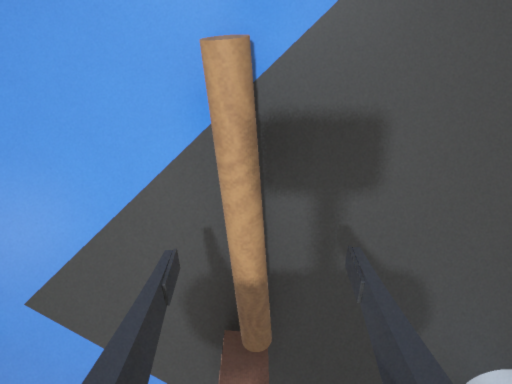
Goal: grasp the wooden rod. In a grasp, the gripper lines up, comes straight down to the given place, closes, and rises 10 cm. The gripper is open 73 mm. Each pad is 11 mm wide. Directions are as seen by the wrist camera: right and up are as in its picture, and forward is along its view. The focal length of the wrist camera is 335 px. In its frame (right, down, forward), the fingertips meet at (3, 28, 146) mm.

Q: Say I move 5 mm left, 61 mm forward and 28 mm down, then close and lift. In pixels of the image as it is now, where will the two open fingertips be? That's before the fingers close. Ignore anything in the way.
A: (193, 283) and (311, 282)

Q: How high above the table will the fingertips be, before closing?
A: 11 mm

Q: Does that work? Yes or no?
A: Yes

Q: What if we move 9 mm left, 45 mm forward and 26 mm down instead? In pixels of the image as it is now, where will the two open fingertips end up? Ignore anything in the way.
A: (182, 287) and (309, 285)

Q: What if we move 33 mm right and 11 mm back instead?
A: (254, 263) and (435, 260)

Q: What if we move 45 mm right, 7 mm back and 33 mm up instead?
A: (282, 181) and (458, 178)

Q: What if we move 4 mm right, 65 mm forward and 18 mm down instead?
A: (208, 266) and (324, 265)

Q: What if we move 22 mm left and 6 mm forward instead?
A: (133, 255) and (294, 253)
